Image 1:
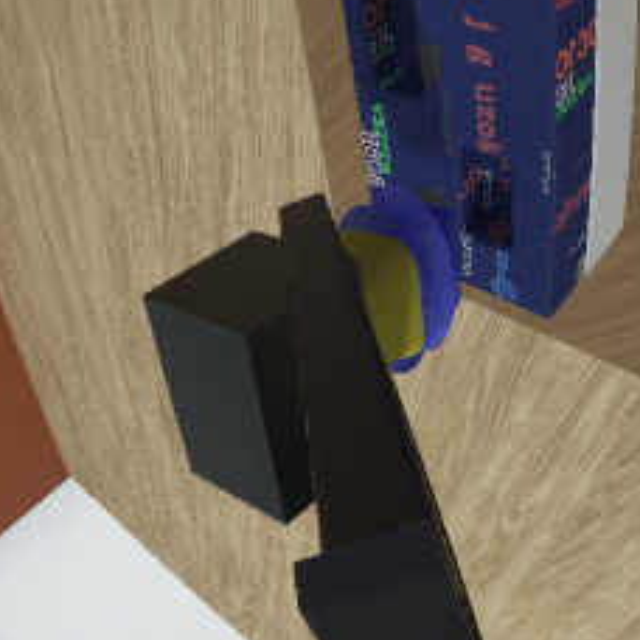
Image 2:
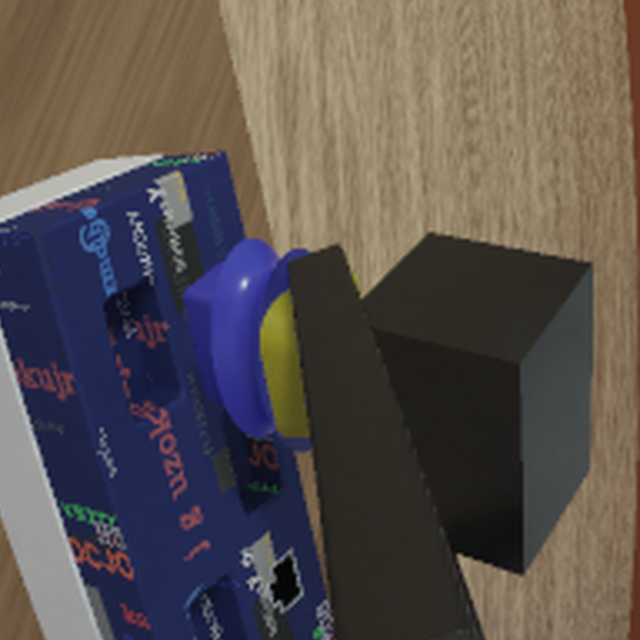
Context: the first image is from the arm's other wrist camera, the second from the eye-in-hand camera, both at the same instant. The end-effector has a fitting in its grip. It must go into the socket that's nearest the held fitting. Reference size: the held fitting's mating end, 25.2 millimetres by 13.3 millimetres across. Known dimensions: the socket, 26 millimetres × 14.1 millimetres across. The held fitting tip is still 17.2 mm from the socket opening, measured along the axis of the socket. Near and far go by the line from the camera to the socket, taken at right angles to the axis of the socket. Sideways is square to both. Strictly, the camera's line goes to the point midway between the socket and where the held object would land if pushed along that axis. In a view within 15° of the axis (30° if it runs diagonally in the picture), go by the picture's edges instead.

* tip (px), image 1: [434, 252]
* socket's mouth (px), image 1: [484, 199]
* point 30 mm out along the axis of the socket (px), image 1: [410, 276]
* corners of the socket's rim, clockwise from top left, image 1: [456, 145], [510, 163], [510, 252], [461, 232]
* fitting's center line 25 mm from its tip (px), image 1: [365, 304]
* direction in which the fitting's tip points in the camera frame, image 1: [0.72, -0.39, 0.57]
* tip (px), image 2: [216, 330]
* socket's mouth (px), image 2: [146, 351]
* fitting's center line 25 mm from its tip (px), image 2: [328, 361]
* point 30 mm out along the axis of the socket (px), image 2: [264, 362]
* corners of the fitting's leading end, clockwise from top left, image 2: [181, 293], [224, 258], [247, 362], [207, 399]
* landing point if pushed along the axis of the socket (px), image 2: [151, 325]
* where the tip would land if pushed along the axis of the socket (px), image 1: [474, 210]
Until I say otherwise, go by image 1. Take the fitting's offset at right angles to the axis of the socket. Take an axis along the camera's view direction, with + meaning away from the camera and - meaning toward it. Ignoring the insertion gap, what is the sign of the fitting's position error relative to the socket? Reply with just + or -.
+
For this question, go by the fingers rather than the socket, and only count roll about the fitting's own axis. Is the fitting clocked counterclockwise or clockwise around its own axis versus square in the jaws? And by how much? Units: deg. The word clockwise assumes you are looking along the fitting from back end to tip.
5 degrees clockwise
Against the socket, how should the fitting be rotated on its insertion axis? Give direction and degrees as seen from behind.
Clockwise 10°
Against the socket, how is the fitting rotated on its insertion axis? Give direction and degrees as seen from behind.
Anticlockwise 10°
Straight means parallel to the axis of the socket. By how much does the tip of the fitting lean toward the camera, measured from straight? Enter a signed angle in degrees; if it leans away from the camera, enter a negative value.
-9°
